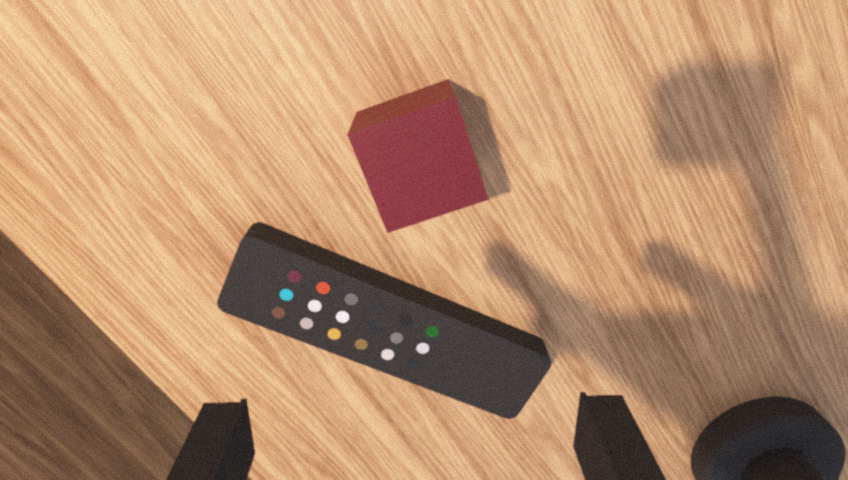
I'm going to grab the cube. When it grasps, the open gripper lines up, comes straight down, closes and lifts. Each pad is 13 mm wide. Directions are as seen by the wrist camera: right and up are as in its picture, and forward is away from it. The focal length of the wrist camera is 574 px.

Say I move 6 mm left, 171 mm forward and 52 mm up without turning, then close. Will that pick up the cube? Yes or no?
No

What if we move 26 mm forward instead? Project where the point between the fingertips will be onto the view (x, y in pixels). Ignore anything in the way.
[416, 386]

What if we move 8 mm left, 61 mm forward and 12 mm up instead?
[390, 315]

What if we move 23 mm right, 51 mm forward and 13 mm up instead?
[500, 314]

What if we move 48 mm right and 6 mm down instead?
[672, 453]

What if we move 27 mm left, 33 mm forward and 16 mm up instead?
[303, 313]

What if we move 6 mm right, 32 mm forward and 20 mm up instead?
[441, 296]

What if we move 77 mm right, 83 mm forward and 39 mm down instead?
[653, 461]
